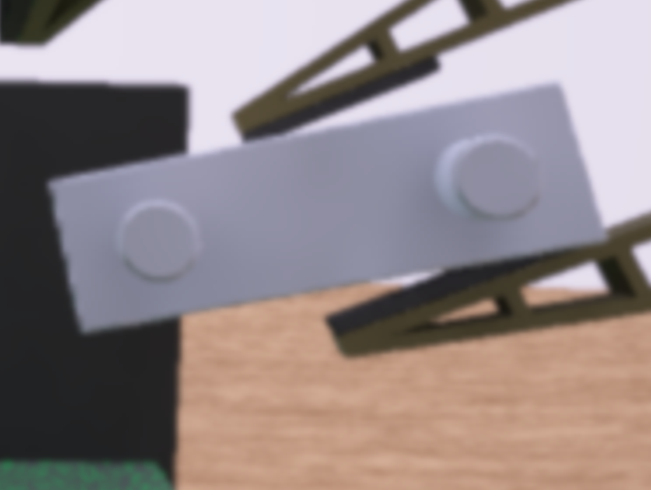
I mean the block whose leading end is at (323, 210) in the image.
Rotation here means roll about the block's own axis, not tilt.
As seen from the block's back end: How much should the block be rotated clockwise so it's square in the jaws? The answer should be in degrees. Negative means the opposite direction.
11

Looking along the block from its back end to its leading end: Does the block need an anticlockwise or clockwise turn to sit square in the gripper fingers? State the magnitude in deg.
clockwise, 11°

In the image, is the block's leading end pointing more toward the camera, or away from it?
toward

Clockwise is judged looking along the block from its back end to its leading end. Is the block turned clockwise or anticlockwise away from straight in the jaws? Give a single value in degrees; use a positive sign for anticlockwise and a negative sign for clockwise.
11

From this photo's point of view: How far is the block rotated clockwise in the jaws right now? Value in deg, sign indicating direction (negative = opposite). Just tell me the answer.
11
